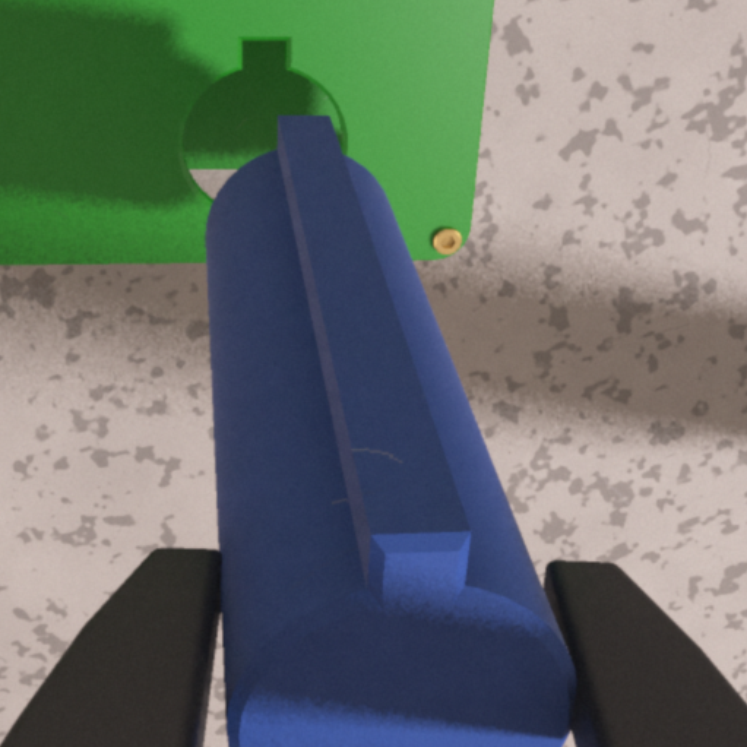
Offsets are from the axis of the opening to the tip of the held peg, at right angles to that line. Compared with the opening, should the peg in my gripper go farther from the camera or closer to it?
It should go closer to the camera.
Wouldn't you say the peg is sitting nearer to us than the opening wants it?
No
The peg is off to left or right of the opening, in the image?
Right
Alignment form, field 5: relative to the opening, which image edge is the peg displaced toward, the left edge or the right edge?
Right edge
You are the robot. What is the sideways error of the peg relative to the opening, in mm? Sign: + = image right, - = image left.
+4.0 mm
